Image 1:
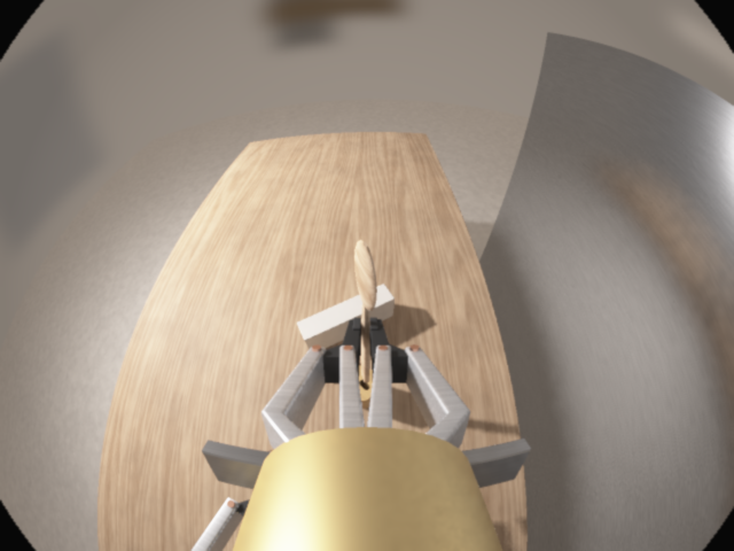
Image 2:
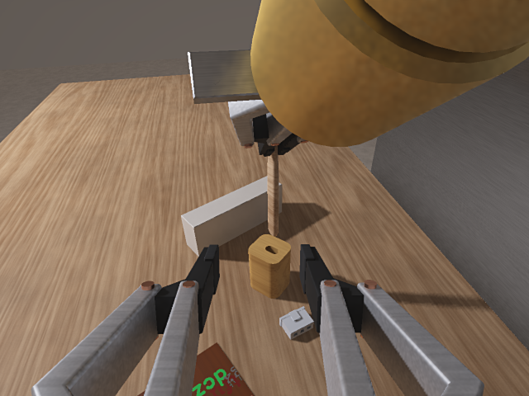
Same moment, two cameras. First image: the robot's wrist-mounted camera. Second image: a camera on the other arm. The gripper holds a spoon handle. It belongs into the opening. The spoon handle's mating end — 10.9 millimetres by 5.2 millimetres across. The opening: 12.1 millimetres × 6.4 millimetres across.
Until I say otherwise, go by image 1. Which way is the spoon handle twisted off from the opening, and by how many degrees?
Clockwise, 22.9°

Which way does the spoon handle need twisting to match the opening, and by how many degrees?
Counterclockwise, 22.9°

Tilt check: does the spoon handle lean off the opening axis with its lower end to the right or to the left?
left

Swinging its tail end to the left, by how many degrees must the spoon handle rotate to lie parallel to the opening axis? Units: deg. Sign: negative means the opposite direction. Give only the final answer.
+1.7

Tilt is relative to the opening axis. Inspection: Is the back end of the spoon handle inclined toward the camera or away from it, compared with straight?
The back end is inclined 5.5° away from the camera.

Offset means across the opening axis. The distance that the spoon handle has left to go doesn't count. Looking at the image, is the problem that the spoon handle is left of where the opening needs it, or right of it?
It's right of it.

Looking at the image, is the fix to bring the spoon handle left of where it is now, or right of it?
The fix is to bring it left.

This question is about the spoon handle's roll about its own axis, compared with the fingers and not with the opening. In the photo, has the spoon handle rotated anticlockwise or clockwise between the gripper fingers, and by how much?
It has rotated 19.9° anticlockwise between the fingers.

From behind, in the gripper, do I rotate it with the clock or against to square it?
with
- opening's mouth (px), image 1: (364,384)
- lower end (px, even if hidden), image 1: (365,379)
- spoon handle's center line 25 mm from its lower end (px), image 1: (365,367)
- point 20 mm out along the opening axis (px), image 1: (363,378)
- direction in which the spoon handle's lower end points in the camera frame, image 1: [-0.01, 0.69, 0.72]
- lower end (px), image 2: (273,234)
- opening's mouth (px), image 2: (272,249)
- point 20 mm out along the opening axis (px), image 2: (271,231)
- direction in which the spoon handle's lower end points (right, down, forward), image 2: [0.02, 0.87, 0.50]
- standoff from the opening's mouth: 16.2 mm
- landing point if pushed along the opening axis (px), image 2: (273,248)
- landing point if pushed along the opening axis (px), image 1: (366,384)

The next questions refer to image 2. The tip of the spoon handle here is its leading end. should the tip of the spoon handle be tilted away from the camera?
yes

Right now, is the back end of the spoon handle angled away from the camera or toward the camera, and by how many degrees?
Away from the camera, 5.8 degrees

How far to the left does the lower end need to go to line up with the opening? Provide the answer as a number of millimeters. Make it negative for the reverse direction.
+1.2
